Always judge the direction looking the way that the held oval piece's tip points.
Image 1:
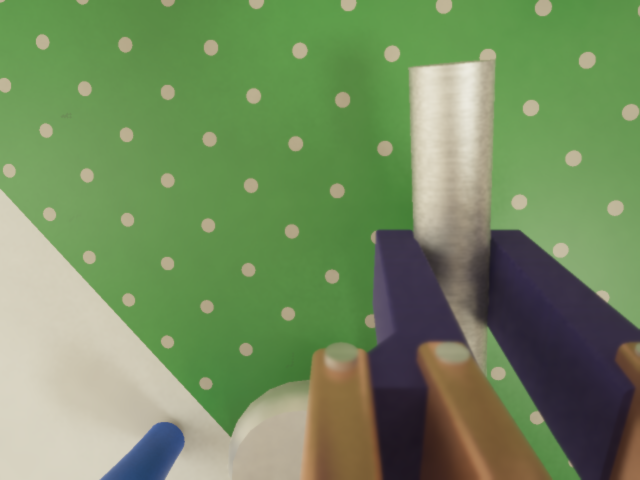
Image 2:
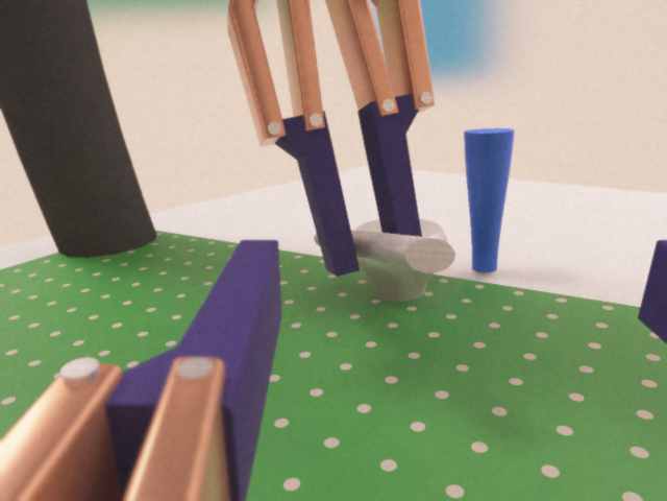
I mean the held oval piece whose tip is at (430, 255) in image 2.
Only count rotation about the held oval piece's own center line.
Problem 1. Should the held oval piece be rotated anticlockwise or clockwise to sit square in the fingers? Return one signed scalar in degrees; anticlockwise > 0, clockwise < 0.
-16
